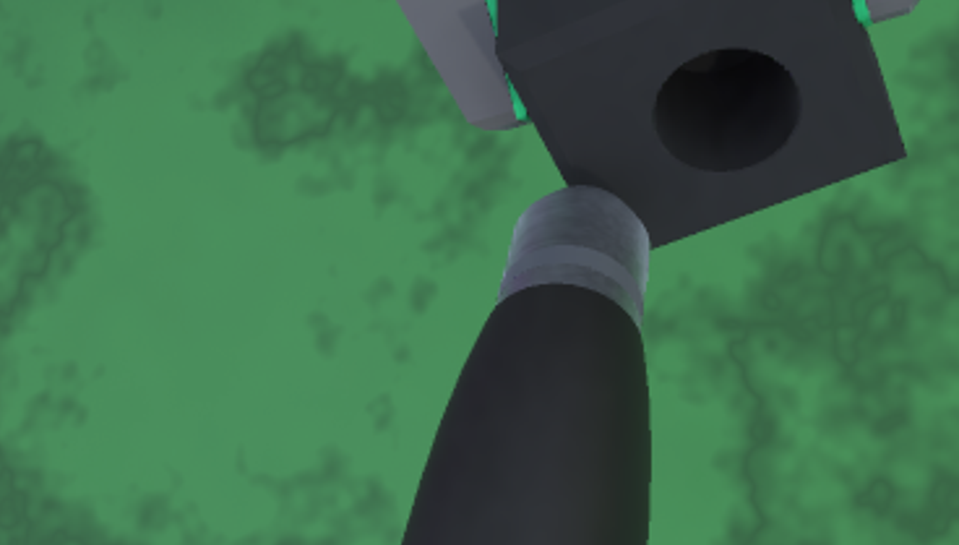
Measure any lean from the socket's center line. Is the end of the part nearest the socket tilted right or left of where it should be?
right

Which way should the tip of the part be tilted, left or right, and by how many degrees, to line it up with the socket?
Left, 8 degrees

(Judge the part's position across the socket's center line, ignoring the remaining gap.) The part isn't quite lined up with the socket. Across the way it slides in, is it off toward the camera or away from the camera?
away

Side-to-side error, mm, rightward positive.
-17.4 mm

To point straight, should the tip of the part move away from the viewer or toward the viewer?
toward

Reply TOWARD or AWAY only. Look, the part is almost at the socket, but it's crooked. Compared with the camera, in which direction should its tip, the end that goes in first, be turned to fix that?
TOWARD
